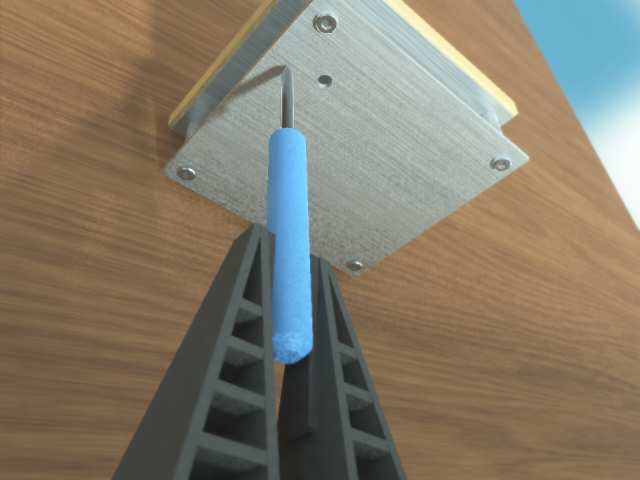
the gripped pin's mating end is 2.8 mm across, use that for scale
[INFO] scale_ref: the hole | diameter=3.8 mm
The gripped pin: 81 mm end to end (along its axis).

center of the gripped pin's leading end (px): (287, 65)
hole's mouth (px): (324, 81)
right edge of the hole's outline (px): (332, 81)
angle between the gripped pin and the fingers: 3°
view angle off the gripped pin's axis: 31°
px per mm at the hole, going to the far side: 3.5
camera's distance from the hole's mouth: 15.1 cm
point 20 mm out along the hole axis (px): (325, 133)
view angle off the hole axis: 34°
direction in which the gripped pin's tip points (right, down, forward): [-0.04, -0.73, 0.68]
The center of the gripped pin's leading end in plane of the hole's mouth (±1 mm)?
yes
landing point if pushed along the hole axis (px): (287, 65)
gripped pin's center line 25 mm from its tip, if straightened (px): (283, 132)
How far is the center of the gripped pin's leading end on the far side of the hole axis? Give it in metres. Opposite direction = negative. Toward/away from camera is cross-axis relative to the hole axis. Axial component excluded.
-0.0043
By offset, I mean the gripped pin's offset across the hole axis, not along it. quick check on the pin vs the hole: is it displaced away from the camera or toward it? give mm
toward the camera, 4.3 mm
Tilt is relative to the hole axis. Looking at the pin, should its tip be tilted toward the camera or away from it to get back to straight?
toward
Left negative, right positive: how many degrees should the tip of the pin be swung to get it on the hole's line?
2°
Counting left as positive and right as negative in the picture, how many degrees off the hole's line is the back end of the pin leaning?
-2°
